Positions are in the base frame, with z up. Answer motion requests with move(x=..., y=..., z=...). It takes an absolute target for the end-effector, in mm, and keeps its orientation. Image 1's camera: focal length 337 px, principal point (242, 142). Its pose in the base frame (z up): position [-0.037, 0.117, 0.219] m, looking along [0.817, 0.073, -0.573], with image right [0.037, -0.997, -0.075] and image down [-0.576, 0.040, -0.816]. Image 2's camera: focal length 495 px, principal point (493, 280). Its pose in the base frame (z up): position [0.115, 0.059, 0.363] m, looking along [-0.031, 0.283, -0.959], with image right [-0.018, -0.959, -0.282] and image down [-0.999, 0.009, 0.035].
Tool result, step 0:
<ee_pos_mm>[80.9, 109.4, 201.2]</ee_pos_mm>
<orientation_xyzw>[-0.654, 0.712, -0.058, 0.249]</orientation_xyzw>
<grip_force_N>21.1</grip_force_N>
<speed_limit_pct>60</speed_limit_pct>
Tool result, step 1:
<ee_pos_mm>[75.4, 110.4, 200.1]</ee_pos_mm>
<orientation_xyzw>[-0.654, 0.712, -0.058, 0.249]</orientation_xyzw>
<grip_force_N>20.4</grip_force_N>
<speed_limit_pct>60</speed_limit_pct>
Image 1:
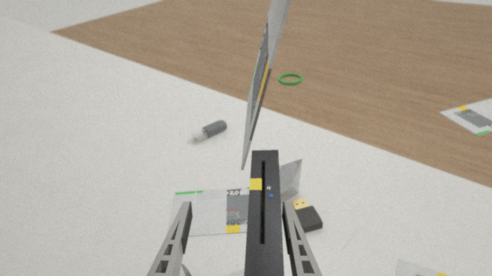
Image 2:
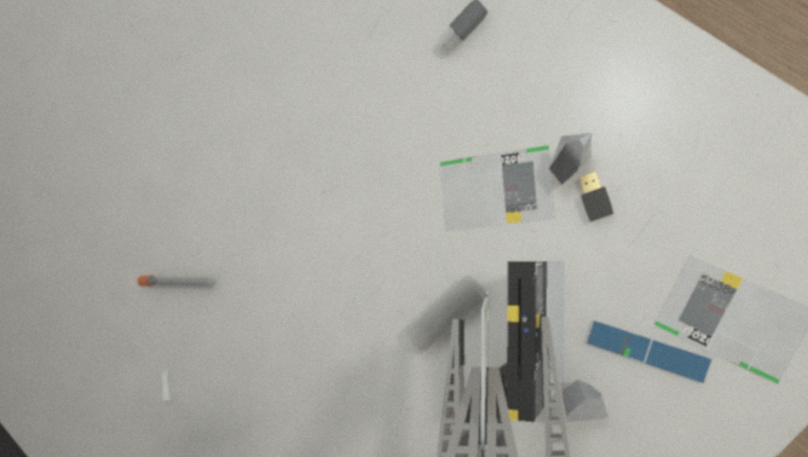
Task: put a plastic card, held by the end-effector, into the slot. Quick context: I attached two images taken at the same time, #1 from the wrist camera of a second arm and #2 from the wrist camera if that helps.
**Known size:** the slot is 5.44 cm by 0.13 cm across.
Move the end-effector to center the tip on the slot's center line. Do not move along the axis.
move(x=79.4, y=105.5, z=200.1)
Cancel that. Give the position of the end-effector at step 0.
[80.9, 109.4, 201.2]
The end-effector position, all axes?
[75.4, 110.4, 200.1]
